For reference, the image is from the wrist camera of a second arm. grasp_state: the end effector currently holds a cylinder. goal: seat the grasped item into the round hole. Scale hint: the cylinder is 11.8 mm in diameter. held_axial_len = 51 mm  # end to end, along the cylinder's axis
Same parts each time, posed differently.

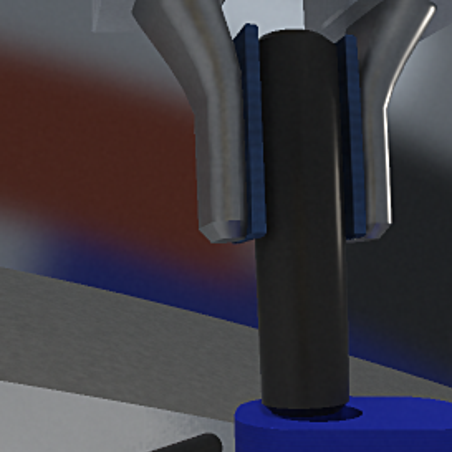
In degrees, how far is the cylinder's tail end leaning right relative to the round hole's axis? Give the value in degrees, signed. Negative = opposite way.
-1.6
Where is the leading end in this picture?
(305, 410)

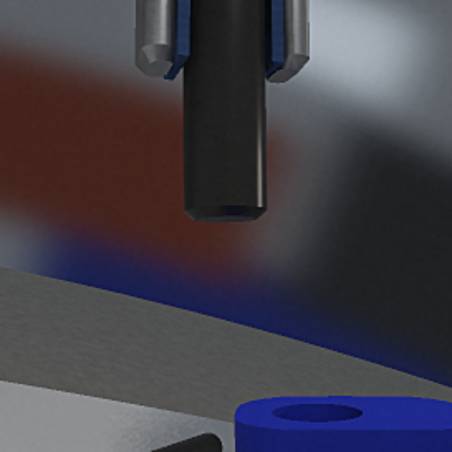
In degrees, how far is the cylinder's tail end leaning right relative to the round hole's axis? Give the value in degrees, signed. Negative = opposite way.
0.0
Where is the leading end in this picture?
(225, 219)

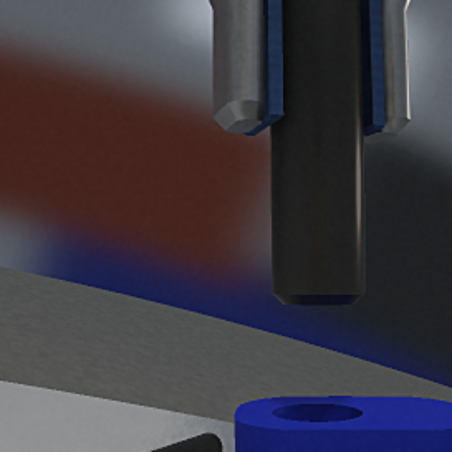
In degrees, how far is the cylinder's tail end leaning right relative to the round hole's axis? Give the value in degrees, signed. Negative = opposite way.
0.0
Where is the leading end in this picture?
(318, 303)

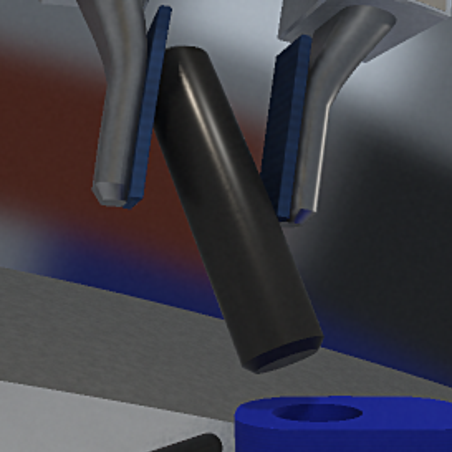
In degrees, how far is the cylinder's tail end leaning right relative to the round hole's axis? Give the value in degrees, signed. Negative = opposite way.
-20.0
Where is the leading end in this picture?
(286, 361)
